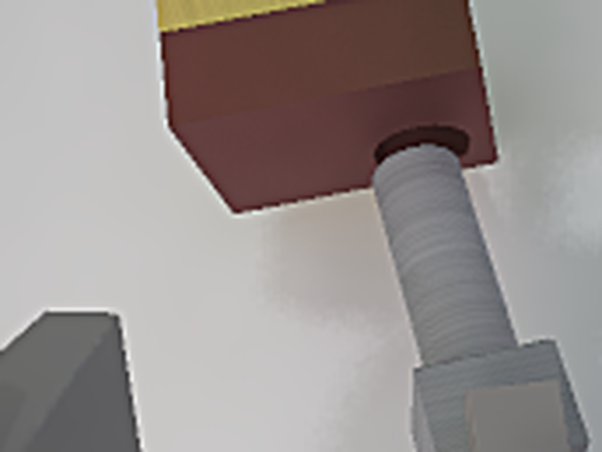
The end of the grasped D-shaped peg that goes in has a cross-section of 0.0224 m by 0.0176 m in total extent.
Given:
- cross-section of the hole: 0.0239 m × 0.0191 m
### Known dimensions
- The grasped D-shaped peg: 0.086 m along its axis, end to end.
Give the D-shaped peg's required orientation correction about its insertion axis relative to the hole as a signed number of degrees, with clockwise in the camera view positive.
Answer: -11°
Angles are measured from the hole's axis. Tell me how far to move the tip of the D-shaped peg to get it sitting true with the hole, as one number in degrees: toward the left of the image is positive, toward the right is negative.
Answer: -6°
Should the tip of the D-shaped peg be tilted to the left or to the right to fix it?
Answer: The tip should be tilted to the right.
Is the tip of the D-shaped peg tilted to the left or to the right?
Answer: The tip is tilted to the left.
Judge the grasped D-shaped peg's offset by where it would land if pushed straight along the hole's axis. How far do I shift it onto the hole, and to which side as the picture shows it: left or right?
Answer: 2.8 mm to the right
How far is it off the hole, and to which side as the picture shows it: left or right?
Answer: 2.8 mm to the left
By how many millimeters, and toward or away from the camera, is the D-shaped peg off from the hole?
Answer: 4.5 mm away from the camera.
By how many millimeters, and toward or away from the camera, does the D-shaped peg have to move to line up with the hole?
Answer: 4.5 mm toward the camera.
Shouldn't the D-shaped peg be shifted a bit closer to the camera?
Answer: Yes
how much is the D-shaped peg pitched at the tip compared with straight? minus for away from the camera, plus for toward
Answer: -9°
